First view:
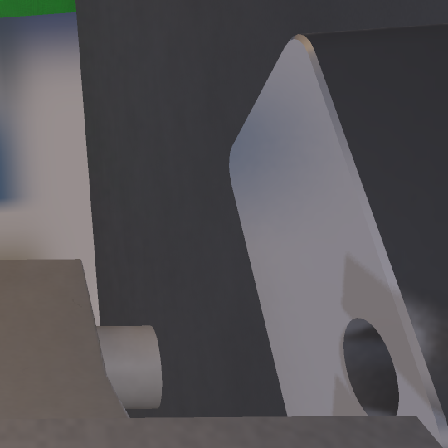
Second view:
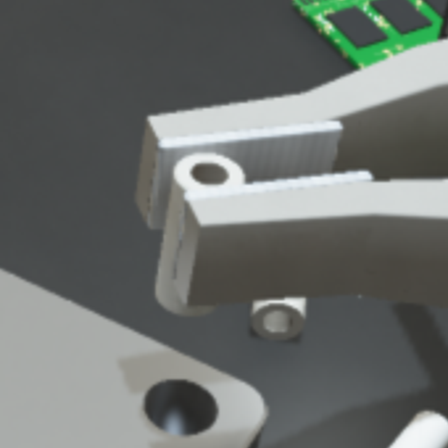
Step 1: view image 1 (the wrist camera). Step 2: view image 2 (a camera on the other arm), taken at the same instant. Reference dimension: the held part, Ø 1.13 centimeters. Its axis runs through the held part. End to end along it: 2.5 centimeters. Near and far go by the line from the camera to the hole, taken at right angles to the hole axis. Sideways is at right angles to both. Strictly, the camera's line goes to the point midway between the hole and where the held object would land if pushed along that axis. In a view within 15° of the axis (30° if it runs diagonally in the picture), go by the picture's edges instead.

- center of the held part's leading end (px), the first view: (153, 366)
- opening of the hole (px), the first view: (369, 370)
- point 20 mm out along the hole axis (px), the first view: (225, 379)
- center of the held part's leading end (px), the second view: (187, 294)
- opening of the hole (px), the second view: (180, 407)
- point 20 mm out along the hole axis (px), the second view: (198, 330)
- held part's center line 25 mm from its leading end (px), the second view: (209, 175)
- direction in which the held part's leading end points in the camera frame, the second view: [-0.06, 0.65, 0.76]
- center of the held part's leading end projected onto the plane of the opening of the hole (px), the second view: (162, 408)
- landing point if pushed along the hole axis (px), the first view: (356, 353)
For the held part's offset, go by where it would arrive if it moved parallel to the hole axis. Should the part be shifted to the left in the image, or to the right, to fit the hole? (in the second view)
It should be shifted to the right.
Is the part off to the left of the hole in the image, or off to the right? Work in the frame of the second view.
It's off to the left.
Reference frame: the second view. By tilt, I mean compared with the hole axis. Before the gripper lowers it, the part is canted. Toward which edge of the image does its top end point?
Left
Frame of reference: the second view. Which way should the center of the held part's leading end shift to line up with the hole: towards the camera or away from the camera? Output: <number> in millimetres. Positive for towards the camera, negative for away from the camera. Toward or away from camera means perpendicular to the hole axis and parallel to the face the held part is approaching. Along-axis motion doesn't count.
-1.4
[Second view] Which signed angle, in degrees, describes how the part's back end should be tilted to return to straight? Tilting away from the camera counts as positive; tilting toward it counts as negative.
-3°
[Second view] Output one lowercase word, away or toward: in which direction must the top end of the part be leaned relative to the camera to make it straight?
toward
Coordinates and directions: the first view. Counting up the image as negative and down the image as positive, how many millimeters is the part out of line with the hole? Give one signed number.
-2.3 mm
